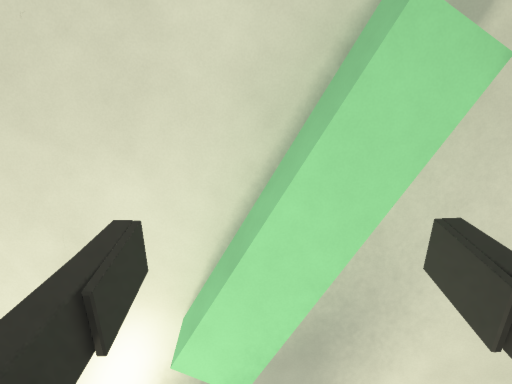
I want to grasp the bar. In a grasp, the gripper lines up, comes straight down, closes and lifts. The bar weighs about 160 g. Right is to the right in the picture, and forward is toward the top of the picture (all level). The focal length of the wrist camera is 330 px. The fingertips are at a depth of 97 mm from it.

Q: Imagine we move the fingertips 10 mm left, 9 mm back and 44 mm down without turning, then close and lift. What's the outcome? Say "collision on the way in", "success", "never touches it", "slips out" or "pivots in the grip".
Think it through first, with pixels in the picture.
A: Open fingertips: (154, 210) and (349, 209)
Their height above the table: 8 mm
Way in: a finger hits the bar at (373, 213).
Answer: collision on the way in

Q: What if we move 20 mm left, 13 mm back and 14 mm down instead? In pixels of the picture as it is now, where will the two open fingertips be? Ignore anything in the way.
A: (102, 257) and (343, 255)

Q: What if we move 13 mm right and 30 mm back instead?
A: (195, 324) and (448, 321)
